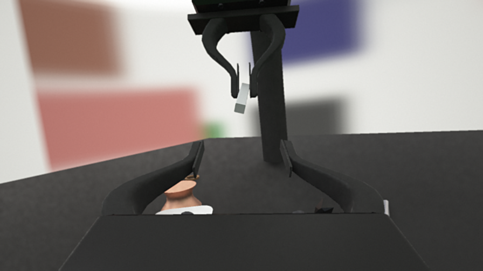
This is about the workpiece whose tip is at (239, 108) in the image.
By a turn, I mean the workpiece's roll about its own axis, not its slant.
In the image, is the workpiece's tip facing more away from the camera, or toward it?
toward
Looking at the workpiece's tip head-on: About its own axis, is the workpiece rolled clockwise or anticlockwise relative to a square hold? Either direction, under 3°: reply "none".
clockwise
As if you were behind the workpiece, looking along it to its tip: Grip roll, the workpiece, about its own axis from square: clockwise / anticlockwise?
anticlockwise
